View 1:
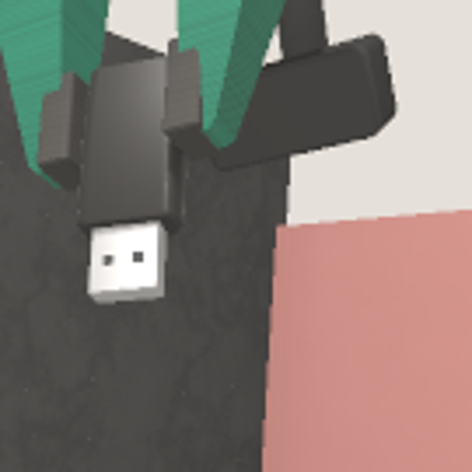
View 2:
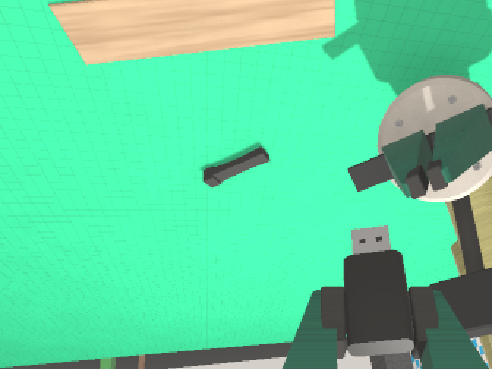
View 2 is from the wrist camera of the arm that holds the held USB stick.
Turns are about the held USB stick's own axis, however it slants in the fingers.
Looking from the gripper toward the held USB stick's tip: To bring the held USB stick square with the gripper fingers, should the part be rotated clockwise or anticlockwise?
clockwise

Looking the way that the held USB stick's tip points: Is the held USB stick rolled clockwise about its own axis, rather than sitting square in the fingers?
no

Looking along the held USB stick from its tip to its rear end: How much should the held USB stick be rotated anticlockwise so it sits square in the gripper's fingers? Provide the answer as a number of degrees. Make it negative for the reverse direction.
11

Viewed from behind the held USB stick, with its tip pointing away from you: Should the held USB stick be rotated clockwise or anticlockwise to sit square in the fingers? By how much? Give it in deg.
clockwise, 11 degrees
